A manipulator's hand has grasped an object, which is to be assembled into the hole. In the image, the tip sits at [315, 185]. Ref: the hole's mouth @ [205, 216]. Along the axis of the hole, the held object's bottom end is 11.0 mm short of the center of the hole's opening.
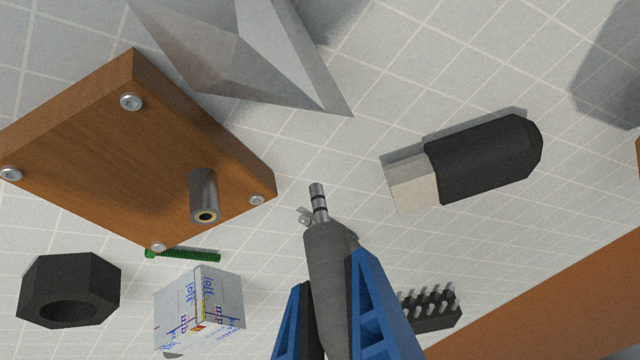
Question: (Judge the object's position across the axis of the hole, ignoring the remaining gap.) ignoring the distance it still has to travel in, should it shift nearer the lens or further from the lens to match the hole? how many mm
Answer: further from the lens, 22.7 mm

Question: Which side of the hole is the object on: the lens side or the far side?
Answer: the lens side

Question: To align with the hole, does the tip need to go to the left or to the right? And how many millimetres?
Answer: Left, 29.8 mm

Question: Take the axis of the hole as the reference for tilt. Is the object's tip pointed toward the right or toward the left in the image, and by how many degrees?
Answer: Toward the right, 2°

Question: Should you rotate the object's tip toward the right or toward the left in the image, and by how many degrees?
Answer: Toward the left, 2°

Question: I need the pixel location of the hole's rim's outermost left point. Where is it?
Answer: [199, 217]

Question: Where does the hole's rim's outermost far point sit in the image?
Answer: [206, 220]

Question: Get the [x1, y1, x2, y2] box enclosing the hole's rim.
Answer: [199, 213, 212, 220]

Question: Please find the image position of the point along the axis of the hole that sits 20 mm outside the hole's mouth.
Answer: [210, 279]

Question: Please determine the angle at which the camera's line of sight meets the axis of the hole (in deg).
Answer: 56°

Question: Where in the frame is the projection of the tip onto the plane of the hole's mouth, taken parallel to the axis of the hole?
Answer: [307, 151]

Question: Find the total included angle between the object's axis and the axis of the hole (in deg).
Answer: 2°
